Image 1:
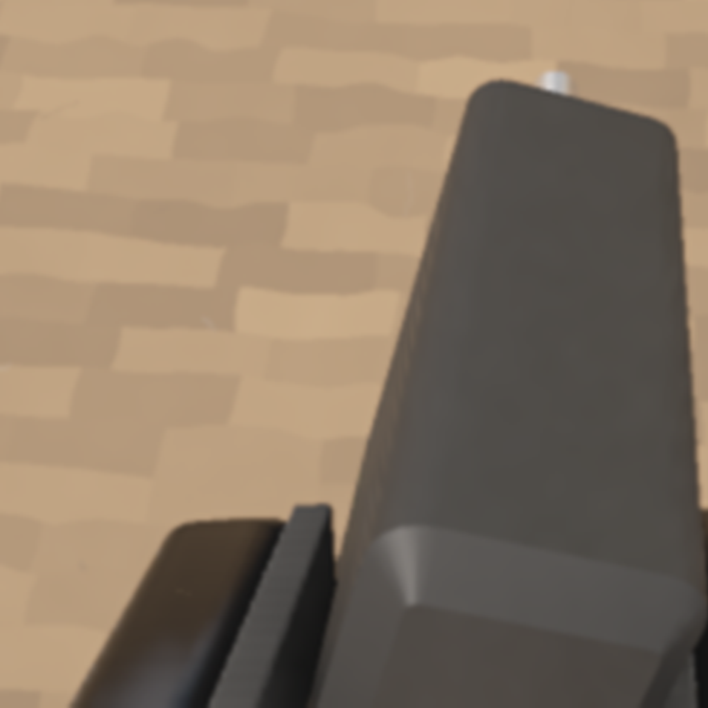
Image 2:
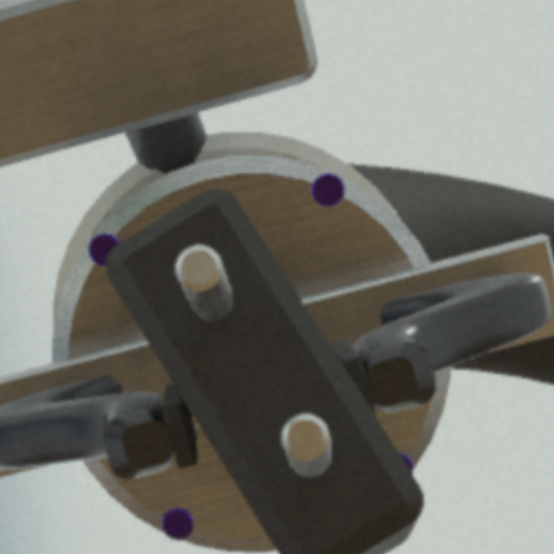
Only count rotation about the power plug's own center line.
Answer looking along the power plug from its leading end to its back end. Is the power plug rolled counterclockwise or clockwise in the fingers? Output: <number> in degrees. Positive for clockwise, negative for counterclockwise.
-17.3

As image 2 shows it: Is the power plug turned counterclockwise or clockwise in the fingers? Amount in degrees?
17.3° counterclockwise

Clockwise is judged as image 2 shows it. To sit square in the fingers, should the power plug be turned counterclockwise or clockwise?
Clockwise

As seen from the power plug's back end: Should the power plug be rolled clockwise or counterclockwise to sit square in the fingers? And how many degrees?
17.3° counterclockwise
